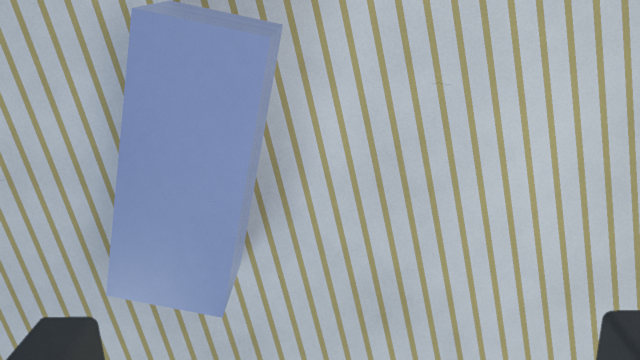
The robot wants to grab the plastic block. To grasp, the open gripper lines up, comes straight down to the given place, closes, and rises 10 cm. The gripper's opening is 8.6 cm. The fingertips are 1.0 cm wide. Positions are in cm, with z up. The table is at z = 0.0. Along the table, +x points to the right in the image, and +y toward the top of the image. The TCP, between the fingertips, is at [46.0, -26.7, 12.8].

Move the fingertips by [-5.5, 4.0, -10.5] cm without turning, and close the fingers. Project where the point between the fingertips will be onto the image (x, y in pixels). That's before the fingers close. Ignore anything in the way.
[174, 39]

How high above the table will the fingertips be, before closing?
2.3 cm

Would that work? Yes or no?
Yes
